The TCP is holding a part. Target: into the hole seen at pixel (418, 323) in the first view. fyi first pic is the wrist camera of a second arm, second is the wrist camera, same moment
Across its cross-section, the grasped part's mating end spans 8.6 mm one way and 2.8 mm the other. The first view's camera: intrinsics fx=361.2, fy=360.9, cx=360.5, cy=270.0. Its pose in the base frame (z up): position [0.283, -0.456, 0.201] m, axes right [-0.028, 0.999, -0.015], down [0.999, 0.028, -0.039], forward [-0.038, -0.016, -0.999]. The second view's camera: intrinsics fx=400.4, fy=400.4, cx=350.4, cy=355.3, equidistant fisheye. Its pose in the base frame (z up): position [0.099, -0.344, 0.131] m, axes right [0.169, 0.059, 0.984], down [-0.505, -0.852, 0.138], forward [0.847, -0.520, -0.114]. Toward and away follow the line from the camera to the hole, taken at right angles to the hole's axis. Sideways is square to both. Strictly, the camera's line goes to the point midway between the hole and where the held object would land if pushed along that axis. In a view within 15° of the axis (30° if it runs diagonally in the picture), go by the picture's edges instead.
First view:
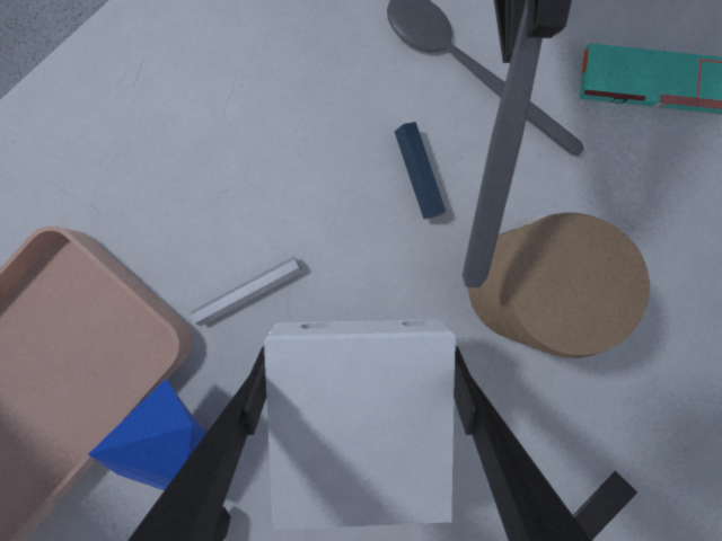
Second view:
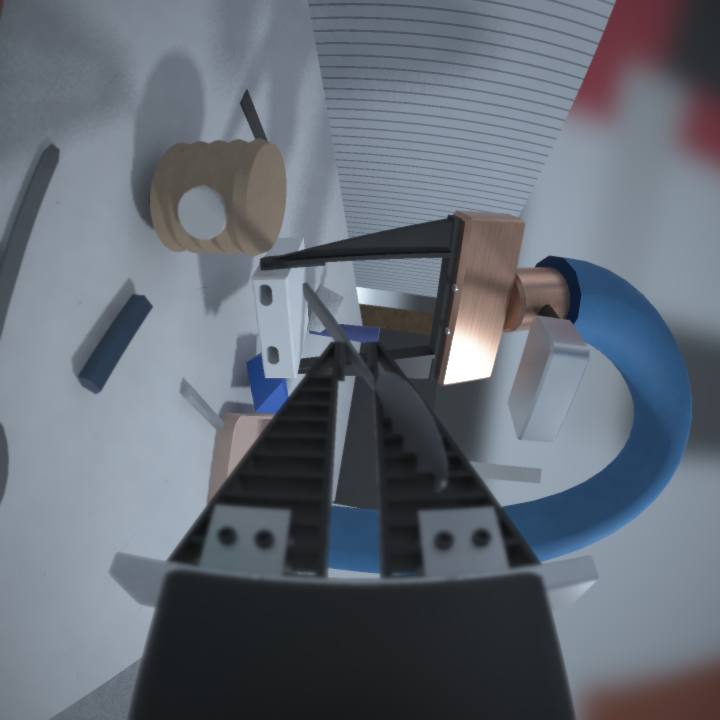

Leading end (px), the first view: (472, 286)
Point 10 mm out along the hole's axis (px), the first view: (419, 299)
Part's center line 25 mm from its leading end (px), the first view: (489, 214)
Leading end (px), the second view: (304, 287)
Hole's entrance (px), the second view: (265, 295)
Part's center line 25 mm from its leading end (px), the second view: (317, 305)
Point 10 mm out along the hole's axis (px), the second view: (261, 303)
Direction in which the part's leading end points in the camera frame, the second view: [-0.34, -0.47, 0.81]
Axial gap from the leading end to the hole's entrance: 19.4 mm
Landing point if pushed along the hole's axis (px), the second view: (308, 273)
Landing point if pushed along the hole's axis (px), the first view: (471, 342)
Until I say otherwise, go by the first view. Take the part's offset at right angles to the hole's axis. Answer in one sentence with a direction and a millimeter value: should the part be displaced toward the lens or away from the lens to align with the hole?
It should be displaced 21.2 mm away from the lens.
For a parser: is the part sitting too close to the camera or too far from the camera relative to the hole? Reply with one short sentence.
It is too close to the camera.
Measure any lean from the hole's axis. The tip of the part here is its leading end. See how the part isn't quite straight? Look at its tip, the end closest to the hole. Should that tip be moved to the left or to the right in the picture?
Right
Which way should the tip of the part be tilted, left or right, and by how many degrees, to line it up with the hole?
Right, 8 degrees
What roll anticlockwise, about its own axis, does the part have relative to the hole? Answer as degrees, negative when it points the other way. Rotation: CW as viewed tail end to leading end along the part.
0
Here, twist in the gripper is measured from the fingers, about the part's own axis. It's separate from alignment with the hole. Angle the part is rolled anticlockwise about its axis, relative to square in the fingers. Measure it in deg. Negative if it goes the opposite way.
1
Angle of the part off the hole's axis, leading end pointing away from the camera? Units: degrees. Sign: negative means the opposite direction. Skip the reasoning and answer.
19
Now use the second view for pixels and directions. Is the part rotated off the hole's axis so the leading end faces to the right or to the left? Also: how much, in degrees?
Left, 17°
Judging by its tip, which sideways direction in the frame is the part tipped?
Left
